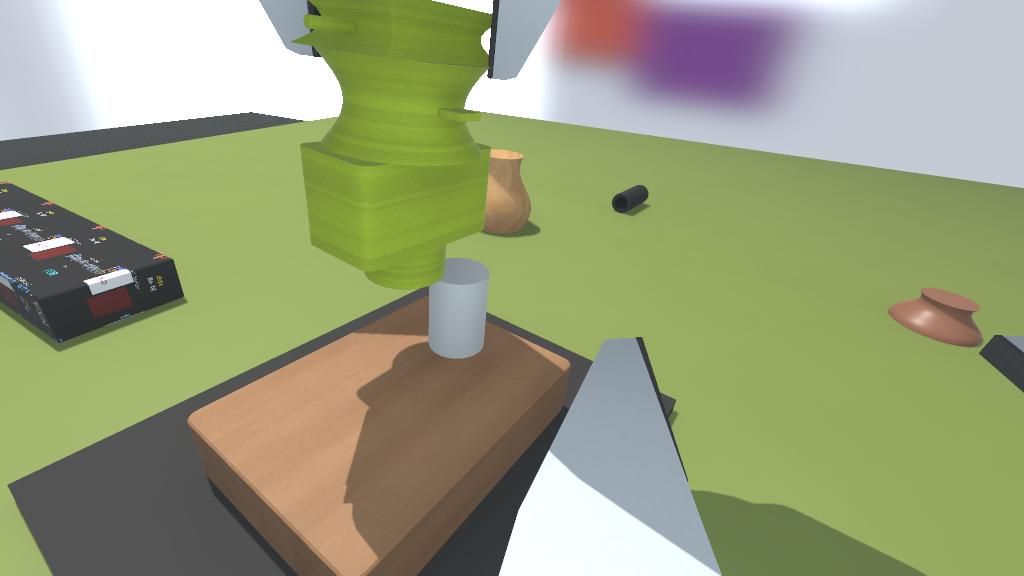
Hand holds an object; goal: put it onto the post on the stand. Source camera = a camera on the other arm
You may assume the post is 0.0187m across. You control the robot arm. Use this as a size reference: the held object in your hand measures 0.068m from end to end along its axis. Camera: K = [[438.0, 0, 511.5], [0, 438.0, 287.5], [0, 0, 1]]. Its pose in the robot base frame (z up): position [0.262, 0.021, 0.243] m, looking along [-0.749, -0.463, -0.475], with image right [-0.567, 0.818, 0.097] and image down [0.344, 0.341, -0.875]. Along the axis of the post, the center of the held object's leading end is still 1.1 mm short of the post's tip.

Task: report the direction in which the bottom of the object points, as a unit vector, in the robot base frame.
[0.01, -0.02, -1.00]

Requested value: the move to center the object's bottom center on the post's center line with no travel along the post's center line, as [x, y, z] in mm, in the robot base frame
[-13.5, 9.8, 0.0]

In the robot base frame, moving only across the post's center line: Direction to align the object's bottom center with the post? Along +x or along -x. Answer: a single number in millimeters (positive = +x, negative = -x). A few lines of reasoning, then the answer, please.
Move right ≈ 16.4 mm, along [-0.69, 0.73, 0.00]
Move to the far side ≈ 3.1 mm, along [-0.73, -0.69, 0.00]
x: 16.4 × -0.69 + 3.1 × -0.73 = -13.6 mm
Answer: -13.6

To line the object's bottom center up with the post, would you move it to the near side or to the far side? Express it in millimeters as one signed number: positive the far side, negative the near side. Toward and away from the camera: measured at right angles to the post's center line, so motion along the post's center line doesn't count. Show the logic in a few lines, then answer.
Bottom at (405, 270), post at (459, 270)
Gap along the axis ≈ 1.1 mm
Pushed straight on, it lands at (405, 274)
Its miss has a component of 4.5 px to the near side
Scale that way ≈ 1.48 px/mm
Offset = 4.5 / 1.48 = 3.0 mm
Answer: +3.0

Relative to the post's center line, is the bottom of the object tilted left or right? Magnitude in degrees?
1° left

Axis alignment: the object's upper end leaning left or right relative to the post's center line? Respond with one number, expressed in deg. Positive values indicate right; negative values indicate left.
+1

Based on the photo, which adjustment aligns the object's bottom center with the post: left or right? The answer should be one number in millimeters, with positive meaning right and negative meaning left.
+16.4

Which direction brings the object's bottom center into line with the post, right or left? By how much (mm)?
16.4 mm right
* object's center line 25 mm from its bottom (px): (405, 188)
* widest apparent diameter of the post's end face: 60 px
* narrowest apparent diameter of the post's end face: 27 px
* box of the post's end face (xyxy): [429, 257, 489, 284]
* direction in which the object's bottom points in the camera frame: [-0.12, 0.87, 0.47]
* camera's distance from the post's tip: 13.8 cm
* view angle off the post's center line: 63°
